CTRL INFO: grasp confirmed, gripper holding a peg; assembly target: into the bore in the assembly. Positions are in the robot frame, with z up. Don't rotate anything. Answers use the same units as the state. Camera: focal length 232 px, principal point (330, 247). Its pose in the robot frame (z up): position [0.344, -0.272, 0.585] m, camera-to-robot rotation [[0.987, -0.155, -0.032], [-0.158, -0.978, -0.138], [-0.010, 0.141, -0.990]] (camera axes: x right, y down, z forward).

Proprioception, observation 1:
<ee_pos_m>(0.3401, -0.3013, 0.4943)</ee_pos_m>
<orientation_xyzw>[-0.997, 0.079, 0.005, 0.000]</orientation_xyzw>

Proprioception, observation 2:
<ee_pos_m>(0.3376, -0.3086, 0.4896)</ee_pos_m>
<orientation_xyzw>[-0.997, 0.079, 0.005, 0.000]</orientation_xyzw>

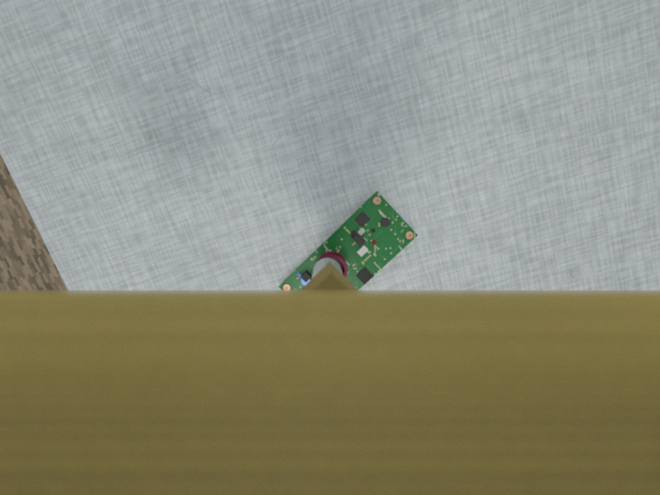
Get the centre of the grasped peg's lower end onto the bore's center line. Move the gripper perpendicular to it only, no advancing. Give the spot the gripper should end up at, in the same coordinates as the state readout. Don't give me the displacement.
(0.3396, -0.3139, 0.4896)

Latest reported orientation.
[-0.997, 0.079, 0.005, 0.000]

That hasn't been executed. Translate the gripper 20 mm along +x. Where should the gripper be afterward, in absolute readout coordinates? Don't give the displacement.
(0.3576, -0.3086, 0.4896)

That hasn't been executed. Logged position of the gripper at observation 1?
(0.3401, -0.3013, 0.4943)
